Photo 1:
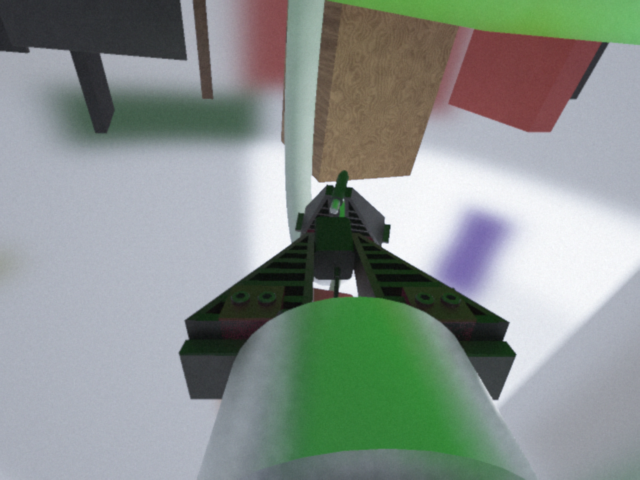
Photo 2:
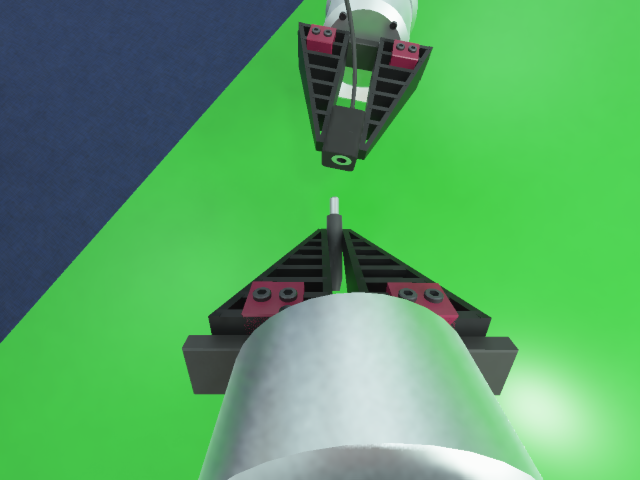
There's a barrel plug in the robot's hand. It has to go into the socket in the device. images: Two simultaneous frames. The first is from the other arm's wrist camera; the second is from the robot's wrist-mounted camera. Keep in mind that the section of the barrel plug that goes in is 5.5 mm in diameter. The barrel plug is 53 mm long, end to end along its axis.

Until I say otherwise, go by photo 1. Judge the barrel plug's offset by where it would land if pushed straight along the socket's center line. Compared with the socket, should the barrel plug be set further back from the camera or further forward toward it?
Further back

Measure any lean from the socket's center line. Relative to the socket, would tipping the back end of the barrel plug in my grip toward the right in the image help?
No

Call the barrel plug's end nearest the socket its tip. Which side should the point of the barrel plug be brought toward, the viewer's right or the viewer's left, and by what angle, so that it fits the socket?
The viewer's right, 11°

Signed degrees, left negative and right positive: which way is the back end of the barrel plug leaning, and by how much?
+11°
